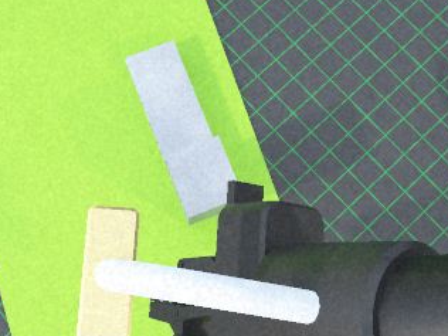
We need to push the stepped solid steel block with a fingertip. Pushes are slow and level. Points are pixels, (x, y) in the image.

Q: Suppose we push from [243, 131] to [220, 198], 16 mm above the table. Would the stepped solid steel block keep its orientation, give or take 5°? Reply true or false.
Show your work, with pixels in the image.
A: In the image, it goes mostly down.
The center of mass is at [193, 158].
The push's line passes right of the center of mass.
Pushing down, right of the center of mass, turns it clockwise.
Answer: false
